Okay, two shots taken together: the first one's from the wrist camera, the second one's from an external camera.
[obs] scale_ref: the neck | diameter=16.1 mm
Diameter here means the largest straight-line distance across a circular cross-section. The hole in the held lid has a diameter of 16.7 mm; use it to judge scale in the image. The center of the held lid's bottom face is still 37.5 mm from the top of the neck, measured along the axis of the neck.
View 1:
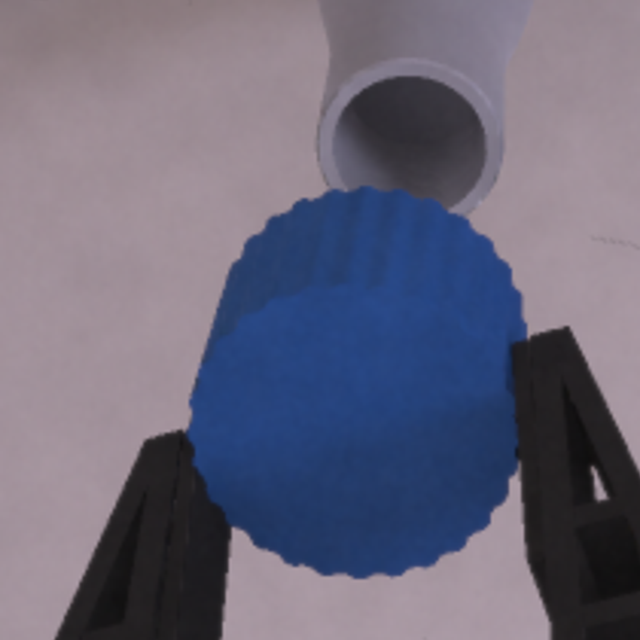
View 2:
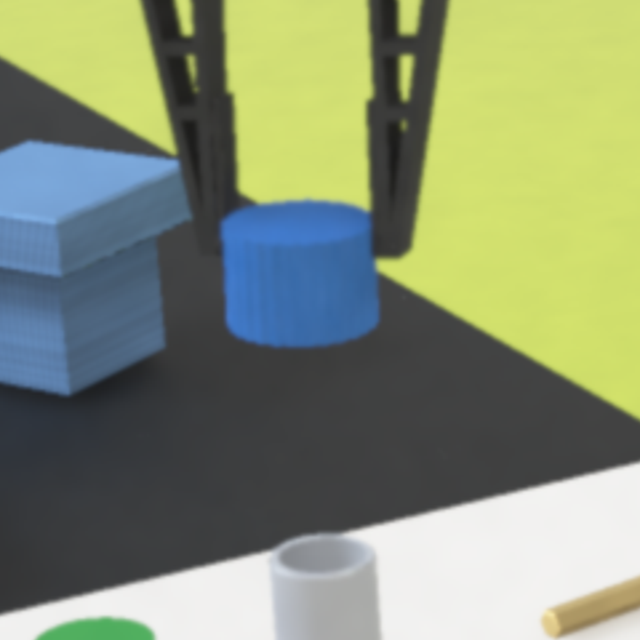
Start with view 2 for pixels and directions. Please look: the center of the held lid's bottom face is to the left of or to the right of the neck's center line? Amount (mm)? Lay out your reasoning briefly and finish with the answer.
Leading end at (303,321), neck at (322,555)
Gap along the axis ≈ 37.5 mm
Pushed straight on, it lands at (321,561)
Its miss has a component of 1.7 px to the left
Scale that way ≈ 6.76 px/mm
Offset = 1.7 / 6.76 = 0.3 mm
Answer: 0.3 mm left
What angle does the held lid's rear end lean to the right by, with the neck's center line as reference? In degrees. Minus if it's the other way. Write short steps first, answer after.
Leading end at (303,321)
10 mm back along its center line: (300,255)
If it were straight, that would be at (298,255)
The difference has a component of 2.1 px to the right
At about 6.95 px/mm, that's 2.1 / 6.95 = 0.3 mm
Its rear end leans asin(0.3 / 10) = 2° that way, so its leading end points to the left
Answer: 2
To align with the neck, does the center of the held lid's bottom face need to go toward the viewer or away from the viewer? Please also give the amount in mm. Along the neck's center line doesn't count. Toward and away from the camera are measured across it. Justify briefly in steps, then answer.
View 2: leading end at (303,321), neck at (322,555)
View 1: leading end at (372,327), neck at (409,147)
Let g be the gap along the axis, d the offset away from view 2's camera, and s the offset to the right in view 2
s ≈ -0.2 mm
In view 2 it looks 33.6 mm out along the axis: 0.92 g + 0.39 d = 33.6
In view 1 it looks -1.4 mm across the axis (right is positive): 0.66 d - 0.75 s = -1.4
Solving: g = 37.5 mm, d = -2.3 mm
Answer: 2.3 mm away
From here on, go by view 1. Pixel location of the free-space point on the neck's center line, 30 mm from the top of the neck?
(394,306)
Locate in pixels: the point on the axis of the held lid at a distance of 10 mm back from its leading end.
(360,396)
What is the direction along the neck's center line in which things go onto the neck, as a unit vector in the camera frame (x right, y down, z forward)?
[0.05, -0.32, 0.95]
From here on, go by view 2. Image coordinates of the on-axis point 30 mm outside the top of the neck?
(308,364)
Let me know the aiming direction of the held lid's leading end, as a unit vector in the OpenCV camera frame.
[0.05, 0.97, 0.25]
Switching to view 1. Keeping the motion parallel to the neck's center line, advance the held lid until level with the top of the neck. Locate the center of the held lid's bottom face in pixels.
(395,125)
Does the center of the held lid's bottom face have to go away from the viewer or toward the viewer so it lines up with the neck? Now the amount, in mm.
1.9 mm away
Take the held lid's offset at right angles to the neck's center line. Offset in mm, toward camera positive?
1.9 mm
